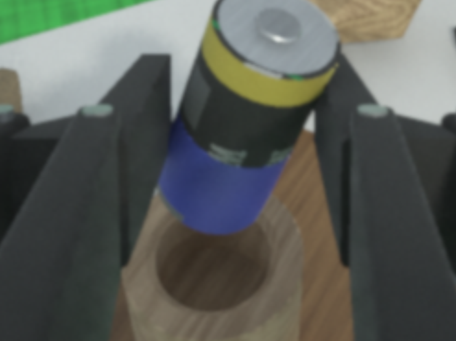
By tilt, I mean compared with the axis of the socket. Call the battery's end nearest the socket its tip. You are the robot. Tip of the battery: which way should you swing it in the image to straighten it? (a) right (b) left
a
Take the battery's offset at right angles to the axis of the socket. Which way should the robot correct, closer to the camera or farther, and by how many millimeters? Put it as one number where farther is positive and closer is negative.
-6.4 mm
